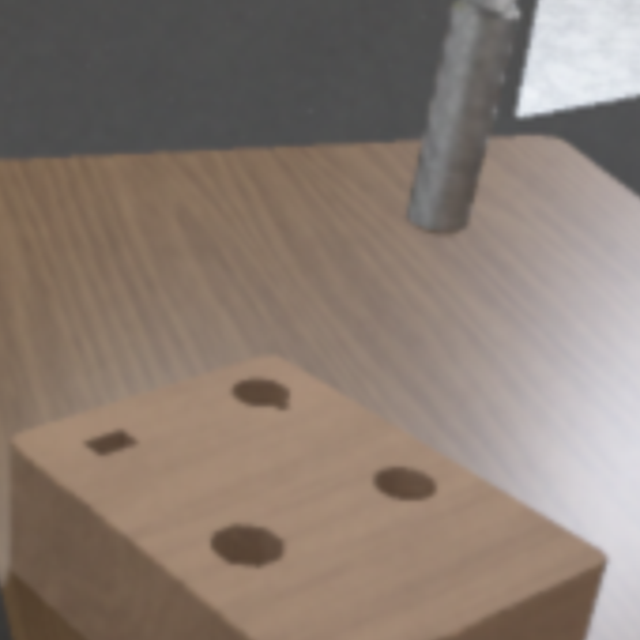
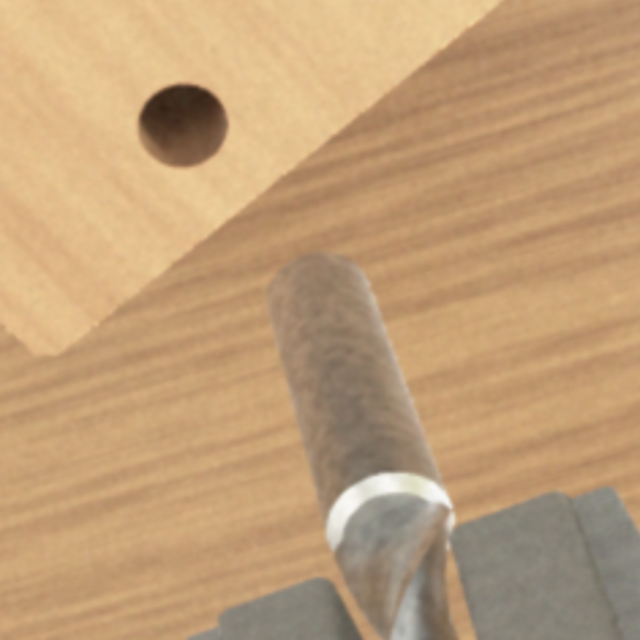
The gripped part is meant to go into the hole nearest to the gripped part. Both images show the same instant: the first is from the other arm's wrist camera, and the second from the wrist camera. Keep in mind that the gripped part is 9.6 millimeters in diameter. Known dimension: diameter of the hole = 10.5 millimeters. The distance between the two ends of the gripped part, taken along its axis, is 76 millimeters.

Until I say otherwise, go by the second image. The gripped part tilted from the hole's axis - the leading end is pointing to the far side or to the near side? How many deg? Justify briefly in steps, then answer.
Leading end at (316, 291)
30 mm back along its center line: (381, 498)
If it were straight, that would be at (373, 478)
The difference has a component of 21.6 px to the far side
At about 11.07 px/mm, that's 21.6 / 11.07 = 2.0 mm
Its tail end leans asin(2.0 / 30) = 4° that way, so its leading end points to the near side
So: near side, 4°
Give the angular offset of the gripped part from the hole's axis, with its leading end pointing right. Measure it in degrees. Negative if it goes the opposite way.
-1
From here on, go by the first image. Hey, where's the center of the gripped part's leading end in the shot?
(435, 225)
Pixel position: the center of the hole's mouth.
(404, 483)
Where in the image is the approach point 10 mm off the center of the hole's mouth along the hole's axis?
(413, 431)
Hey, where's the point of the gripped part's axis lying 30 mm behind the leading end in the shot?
(480, 31)
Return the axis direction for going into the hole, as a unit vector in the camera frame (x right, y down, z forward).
[-0.01, 0.84, 0.54]
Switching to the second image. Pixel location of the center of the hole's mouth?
(182, 126)
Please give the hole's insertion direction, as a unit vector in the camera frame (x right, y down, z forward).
[-0.04, -0.34, 0.94]
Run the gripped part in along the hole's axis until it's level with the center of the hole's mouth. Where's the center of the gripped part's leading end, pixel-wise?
(263, 118)
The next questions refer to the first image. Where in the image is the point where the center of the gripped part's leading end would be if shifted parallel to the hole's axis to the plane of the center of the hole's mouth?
(396, 454)
